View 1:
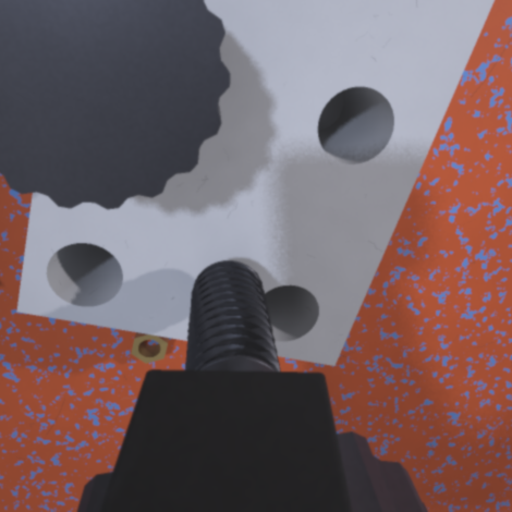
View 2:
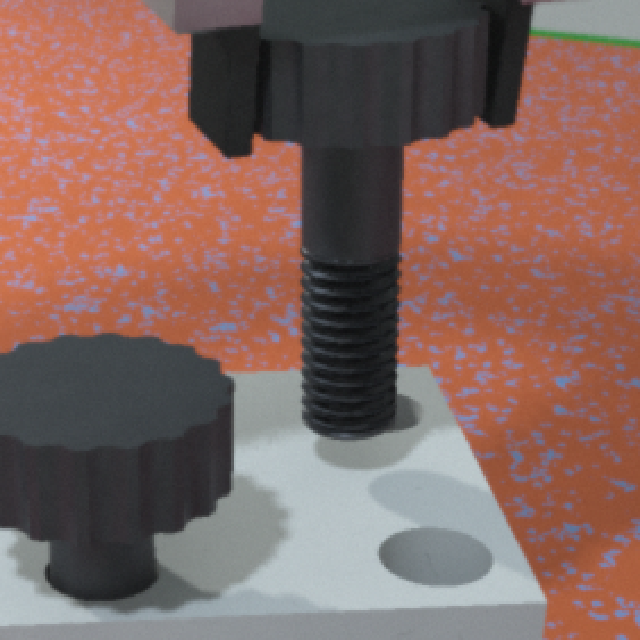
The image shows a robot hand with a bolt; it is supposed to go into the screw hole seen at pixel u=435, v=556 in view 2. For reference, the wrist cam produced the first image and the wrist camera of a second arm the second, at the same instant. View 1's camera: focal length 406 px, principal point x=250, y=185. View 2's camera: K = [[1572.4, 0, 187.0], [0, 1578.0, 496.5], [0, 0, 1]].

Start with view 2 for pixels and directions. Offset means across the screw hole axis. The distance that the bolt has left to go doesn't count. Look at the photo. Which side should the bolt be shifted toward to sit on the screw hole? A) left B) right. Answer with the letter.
B
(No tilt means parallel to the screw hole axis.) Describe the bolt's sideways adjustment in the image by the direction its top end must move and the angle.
Right, 2°
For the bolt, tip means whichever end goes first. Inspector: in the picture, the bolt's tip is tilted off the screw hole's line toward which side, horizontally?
Right
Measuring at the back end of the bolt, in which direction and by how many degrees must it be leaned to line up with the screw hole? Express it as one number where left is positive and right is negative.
-2°
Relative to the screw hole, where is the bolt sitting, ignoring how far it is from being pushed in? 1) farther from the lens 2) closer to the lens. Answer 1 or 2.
1
